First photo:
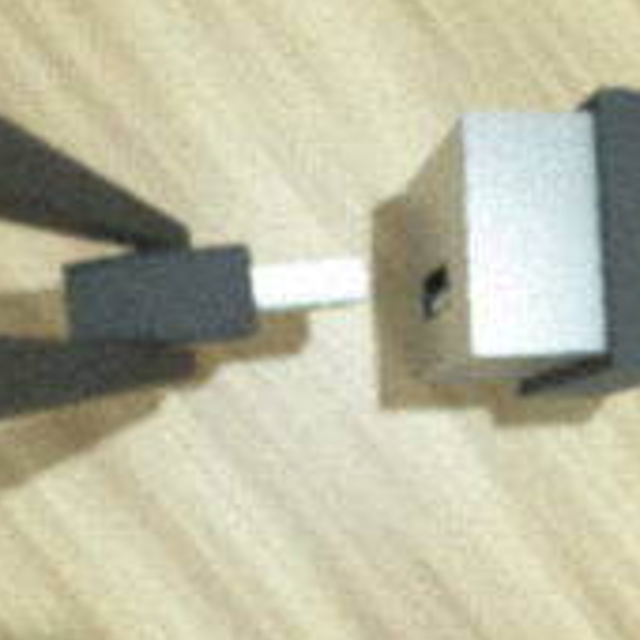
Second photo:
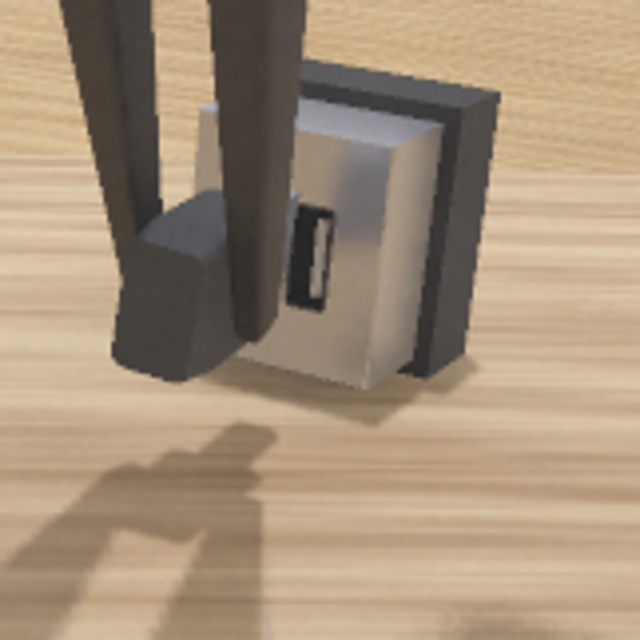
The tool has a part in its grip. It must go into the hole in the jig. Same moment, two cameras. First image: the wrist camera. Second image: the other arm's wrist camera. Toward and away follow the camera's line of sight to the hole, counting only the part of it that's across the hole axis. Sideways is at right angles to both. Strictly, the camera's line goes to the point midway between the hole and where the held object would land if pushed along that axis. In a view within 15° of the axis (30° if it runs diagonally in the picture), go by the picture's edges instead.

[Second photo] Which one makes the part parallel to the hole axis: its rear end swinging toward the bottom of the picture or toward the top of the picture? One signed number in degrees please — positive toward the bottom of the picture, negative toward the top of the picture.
-3
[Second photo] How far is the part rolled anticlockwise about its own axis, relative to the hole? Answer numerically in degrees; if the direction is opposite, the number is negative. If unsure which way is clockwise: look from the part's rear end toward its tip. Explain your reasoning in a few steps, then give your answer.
Across its tip, its midline runs from (255, 230) to (291, 241)
Matched to the hole, that would run from (255, 232) to (292, 239)
So it's rolled about 5° clockwise
Answer: -5
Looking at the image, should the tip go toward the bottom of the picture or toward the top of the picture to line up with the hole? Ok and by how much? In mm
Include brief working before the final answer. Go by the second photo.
Tip at (273, 235), hole at (309, 258)
Gap along the axis ≈ 10.3 mm
Pushed straight in, it lands at (312, 216)
Its miss has a component of 35.5 px toward the top of the picture
Scale that way ≈ 8.37 px/mm
Offset = 35.5 / 8.37 = 4.2 mm
Answer: 4.2 mm down
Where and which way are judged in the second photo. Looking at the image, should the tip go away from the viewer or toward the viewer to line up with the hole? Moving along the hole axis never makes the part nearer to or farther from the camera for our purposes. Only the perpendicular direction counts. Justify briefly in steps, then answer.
The second photo: tip at (273, 235), hole at (309, 258)
The first photo: tip at (356, 283), hole at (435, 291)
Let g be the gap along the axis, d the offset away from the second photo's camera, and s the offset downward in the second photo
s ≈ -4.2 mm
In the second photo it looks 2.4 mm out along the axis: 0.48 g + 0.88 d + 0.02 s = 2.4
In the first photo it looks 8.8 mm out along the axis: 0.97 g + 0.17 d + 0.16 s = 8.8
Solving: g = 10.3 mm, d = -2.8 mm
Answer: away
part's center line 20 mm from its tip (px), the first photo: (176, 299)
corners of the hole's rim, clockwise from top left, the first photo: (423, 281), (447, 261), (449, 303), (425, 320)
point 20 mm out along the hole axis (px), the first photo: (265, 293)
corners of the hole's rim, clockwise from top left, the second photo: (296, 205), (332, 212), (322, 310), (286, 302)
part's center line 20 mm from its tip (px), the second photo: (202, 282)
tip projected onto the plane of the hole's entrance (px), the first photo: (445, 282)
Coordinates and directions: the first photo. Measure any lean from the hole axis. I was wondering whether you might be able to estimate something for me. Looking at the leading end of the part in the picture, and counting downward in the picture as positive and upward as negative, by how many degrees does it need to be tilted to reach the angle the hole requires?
+4°
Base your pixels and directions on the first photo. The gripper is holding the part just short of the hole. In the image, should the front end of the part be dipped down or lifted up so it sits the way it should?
down
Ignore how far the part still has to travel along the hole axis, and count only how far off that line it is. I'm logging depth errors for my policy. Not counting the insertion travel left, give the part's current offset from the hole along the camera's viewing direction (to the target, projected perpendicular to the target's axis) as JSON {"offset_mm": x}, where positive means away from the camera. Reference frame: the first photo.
{"offset_mm": -5.0}
